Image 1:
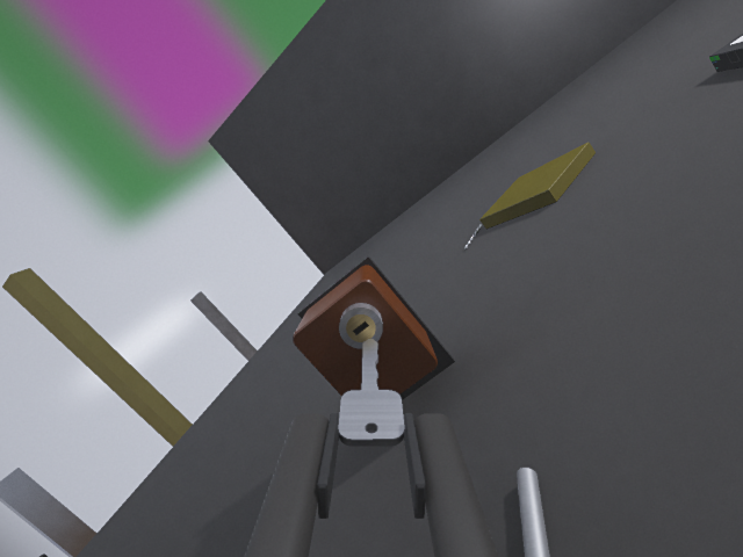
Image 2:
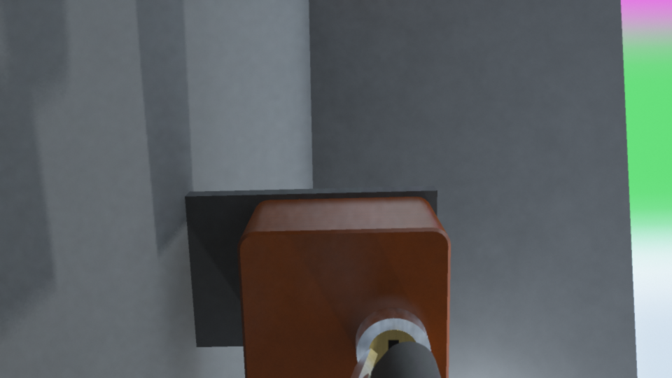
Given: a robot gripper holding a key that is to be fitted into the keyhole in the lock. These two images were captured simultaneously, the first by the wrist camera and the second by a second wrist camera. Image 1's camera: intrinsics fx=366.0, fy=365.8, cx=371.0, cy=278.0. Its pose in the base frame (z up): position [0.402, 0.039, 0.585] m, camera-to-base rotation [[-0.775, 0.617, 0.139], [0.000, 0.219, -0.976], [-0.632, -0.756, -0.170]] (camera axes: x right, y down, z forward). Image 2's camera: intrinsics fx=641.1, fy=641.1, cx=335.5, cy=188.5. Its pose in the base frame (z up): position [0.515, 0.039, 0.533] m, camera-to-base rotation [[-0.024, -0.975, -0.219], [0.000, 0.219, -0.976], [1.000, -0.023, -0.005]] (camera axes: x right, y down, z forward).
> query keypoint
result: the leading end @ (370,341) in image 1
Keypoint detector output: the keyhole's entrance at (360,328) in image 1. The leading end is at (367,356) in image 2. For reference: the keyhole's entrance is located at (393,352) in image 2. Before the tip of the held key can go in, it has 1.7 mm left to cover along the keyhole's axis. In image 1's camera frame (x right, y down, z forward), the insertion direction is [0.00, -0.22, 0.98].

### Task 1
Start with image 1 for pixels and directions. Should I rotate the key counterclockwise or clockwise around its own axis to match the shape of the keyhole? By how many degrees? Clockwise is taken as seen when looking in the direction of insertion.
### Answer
39 degrees counterclockwise
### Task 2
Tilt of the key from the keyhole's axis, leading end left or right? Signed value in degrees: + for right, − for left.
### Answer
-1
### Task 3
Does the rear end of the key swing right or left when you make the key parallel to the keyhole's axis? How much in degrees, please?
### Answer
1 degree left
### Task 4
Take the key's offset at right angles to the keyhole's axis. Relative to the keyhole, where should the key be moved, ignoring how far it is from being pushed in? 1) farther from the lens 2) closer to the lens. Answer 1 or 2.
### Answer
2
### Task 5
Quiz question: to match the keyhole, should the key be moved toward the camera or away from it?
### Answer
Toward it
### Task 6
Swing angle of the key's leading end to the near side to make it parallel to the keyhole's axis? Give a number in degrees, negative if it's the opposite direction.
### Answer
-13
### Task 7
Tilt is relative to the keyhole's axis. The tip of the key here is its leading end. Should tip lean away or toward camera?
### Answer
away
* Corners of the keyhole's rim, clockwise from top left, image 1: (352,330), (365,320), (369,325), (356,335)
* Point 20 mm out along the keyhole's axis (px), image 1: (359,347)
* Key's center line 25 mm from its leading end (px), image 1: (371,382)
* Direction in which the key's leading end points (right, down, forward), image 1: [-0.01, -0.44, 0.90]
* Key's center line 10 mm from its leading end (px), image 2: (361,371)
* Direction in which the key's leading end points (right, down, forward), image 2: [0.19, -0.08, 0.98]
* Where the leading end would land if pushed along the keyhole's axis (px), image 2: (367,353)
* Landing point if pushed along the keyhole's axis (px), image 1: (370,339)
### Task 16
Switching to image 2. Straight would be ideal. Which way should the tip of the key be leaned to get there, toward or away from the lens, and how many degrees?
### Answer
Toward the lens, 9°
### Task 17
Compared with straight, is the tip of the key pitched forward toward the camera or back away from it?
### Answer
The tip is pitched back away from the camera.
